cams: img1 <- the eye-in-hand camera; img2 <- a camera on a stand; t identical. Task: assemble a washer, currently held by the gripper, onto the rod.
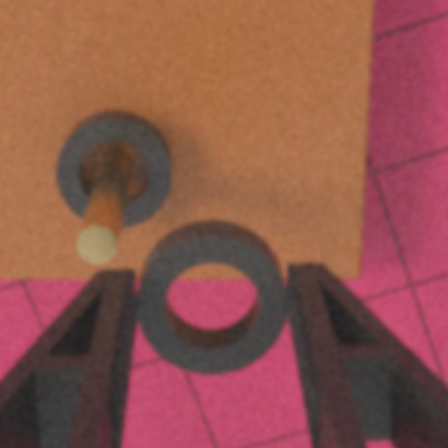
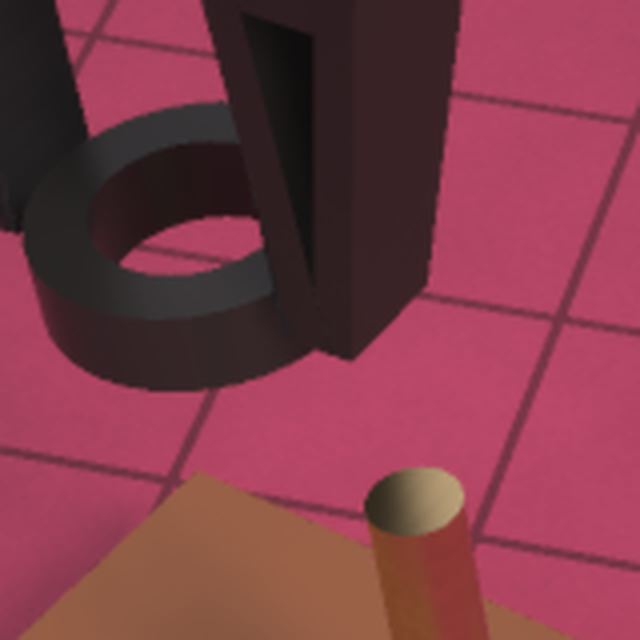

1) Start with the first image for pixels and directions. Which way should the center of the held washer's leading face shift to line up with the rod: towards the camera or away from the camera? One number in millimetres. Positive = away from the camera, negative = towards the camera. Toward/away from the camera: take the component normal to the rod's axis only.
-1.1
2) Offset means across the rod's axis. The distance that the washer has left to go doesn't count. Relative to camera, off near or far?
Far
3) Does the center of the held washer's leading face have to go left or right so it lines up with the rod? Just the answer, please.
Left
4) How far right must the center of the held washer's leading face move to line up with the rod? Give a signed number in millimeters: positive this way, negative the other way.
-17.1
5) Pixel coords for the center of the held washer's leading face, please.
(211, 287)
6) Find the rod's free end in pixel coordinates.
(97, 245)
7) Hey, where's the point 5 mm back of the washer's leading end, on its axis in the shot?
(212, 303)
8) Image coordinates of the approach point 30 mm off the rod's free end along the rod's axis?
(73, 346)
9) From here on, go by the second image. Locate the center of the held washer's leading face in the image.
(208, 282)
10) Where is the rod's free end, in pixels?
(413, 501)
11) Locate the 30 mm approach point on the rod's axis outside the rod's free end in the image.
(336, 106)
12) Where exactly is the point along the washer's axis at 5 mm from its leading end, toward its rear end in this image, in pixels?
(193, 220)
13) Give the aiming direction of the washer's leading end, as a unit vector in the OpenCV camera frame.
[0.11, 0.72, 0.69]
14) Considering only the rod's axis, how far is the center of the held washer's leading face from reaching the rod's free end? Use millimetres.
8.3 mm
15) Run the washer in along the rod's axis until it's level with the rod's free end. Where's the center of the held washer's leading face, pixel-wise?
(232, 383)
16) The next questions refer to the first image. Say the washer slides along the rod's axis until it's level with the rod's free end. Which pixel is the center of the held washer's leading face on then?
(211, 262)
